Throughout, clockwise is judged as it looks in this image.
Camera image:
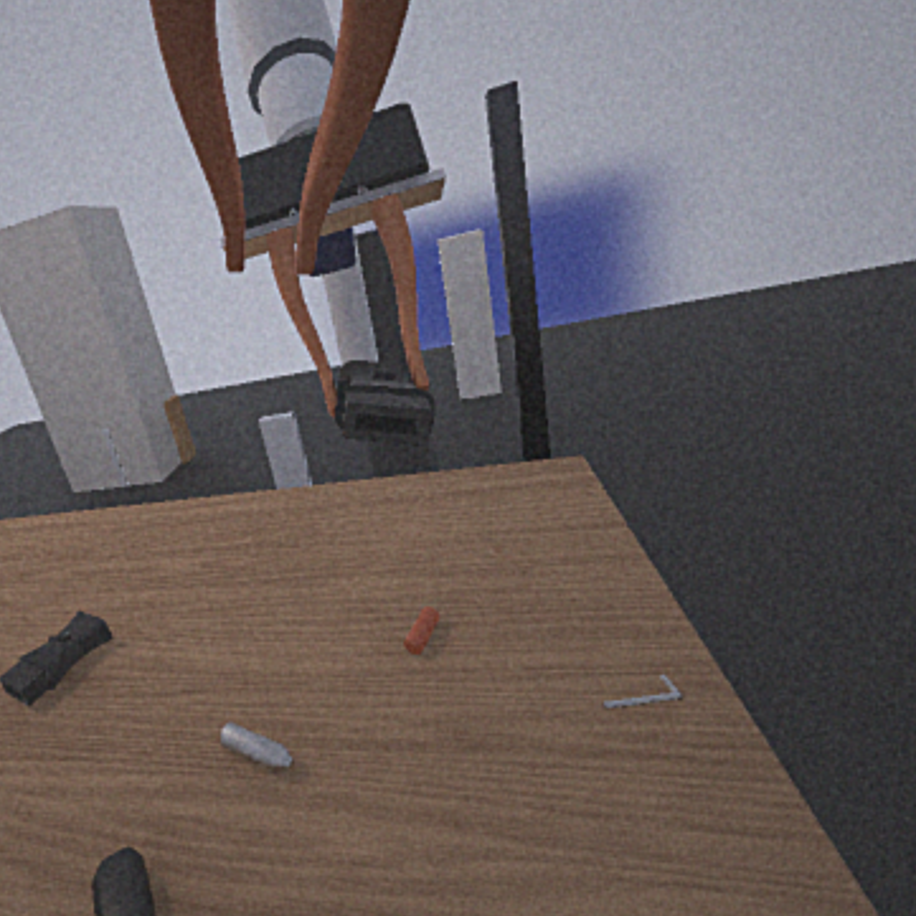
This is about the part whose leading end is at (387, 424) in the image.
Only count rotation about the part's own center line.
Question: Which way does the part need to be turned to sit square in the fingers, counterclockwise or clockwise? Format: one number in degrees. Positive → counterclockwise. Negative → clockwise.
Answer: 18.9
